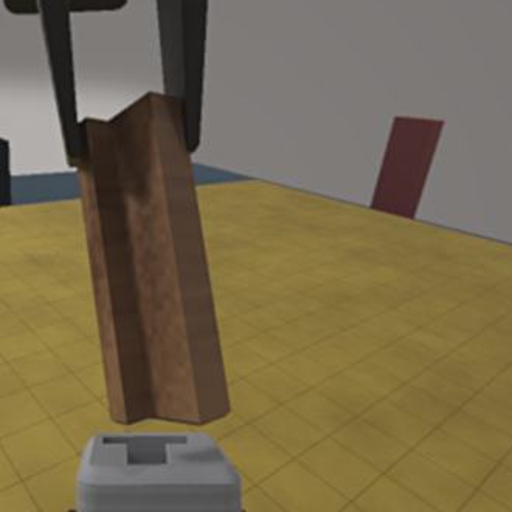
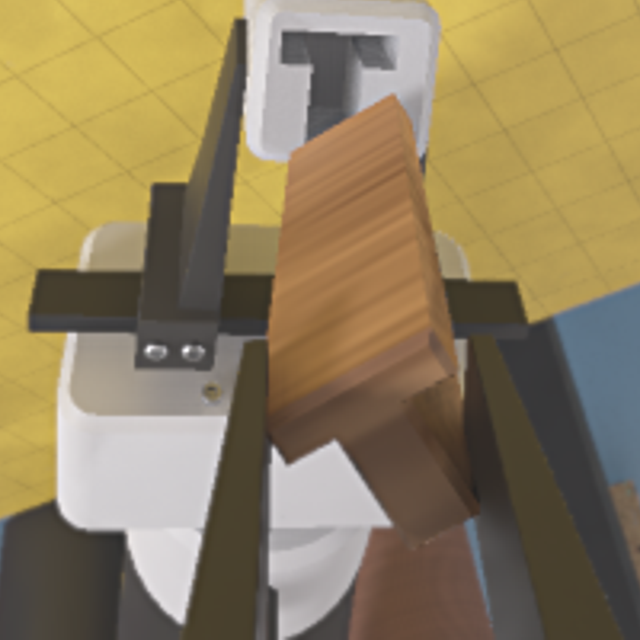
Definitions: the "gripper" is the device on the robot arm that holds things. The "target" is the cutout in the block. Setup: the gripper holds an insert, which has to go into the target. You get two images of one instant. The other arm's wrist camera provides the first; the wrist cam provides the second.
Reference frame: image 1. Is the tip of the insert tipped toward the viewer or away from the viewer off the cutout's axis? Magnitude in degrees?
Away, 0.7°

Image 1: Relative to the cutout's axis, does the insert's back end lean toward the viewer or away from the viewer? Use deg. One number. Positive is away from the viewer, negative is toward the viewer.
-0.7

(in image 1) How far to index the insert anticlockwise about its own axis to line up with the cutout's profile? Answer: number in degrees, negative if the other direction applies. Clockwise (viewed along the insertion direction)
-37.1

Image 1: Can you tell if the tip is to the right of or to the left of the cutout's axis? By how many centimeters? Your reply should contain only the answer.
Right, 0.71 cm

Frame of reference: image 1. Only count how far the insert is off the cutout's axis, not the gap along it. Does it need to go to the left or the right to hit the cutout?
left

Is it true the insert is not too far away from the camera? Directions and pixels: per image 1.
Yes

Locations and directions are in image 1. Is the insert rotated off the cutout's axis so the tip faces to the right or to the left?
Right
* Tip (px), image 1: [179, 416]
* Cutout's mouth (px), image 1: [147, 448]
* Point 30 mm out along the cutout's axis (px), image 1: [146, 318]
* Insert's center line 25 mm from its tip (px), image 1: [161, 298]
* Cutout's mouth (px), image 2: [335, 90]
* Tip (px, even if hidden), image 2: [372, 169]
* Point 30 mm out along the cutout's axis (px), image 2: [362, 164]
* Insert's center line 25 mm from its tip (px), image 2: [378, 245]
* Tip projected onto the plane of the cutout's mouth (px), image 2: [363, 145]
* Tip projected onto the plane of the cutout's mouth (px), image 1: [179, 463]

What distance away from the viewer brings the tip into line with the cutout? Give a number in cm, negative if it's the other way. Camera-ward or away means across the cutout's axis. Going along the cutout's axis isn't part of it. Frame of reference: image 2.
-1.20

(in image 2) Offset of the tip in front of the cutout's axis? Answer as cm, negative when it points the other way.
-1.20
